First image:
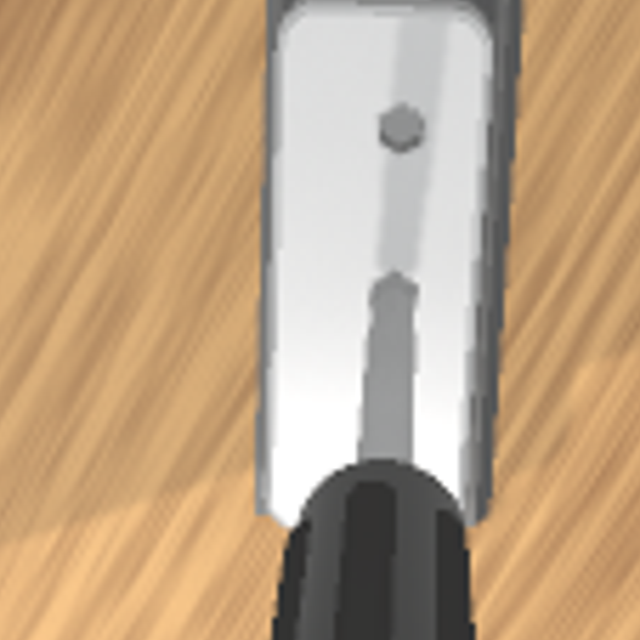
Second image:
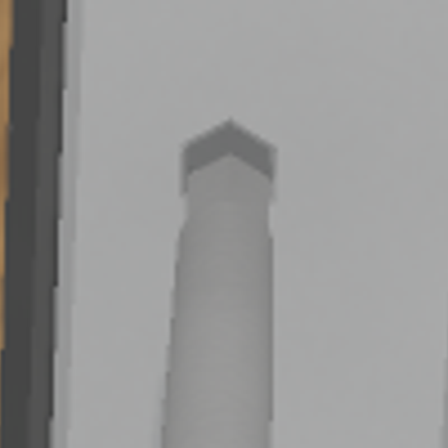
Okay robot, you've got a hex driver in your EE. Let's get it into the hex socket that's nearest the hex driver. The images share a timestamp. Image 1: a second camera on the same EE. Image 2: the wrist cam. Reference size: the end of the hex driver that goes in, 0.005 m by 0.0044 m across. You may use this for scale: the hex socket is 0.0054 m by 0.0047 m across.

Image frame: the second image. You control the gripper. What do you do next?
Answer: It's lined up and straight, so slide it straight in.
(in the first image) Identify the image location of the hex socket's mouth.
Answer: [393, 296]
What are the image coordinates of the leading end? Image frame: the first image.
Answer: [392, 309]
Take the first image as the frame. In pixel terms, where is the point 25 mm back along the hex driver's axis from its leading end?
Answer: [389, 380]
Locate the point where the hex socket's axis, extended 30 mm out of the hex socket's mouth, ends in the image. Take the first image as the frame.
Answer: [389, 380]
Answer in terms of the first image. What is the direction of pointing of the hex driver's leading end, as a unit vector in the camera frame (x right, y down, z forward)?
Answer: [0.01, -0.37, 0.93]
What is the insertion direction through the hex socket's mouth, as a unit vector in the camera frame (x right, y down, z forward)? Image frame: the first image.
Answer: [0.00, -0.37, 0.93]
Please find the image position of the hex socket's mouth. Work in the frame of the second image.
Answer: [228, 173]
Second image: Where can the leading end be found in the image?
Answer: [227, 196]
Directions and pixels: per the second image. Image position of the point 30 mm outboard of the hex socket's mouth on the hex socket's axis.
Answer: [220, 335]
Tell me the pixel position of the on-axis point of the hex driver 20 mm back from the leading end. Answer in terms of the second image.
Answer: [222, 303]
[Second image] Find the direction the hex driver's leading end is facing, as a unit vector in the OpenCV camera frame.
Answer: [0.00, -0.36, 0.93]
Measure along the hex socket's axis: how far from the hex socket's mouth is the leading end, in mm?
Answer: 4.8 mm
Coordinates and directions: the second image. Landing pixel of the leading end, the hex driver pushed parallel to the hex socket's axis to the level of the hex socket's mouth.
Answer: [228, 173]
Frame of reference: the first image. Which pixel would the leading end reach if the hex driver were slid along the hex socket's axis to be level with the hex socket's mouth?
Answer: [393, 296]
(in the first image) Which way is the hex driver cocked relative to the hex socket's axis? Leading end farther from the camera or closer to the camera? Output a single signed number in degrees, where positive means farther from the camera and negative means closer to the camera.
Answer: 0
